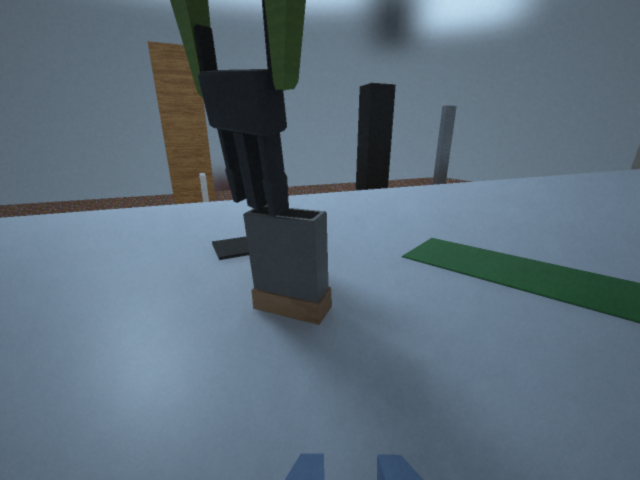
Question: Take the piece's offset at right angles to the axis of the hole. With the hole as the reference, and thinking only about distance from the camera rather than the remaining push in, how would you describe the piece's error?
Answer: Further from the camera than the target
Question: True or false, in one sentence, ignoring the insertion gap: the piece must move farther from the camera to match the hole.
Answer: False, it must not move farther from the camera.
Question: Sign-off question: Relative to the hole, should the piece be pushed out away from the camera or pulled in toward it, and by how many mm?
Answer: In toward the camera, 3.5 mm
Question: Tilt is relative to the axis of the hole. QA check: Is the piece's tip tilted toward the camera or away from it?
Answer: The tip is tilted 8° away from the camera.
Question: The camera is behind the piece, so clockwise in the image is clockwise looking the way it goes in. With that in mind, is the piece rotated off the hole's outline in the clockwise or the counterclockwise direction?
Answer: It's rotated off in the clockwise direction.
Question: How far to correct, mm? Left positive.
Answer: -8.7 mm
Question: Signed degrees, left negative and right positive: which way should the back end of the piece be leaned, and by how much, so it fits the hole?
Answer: +2°
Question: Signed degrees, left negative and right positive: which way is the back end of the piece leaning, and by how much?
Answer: -2°
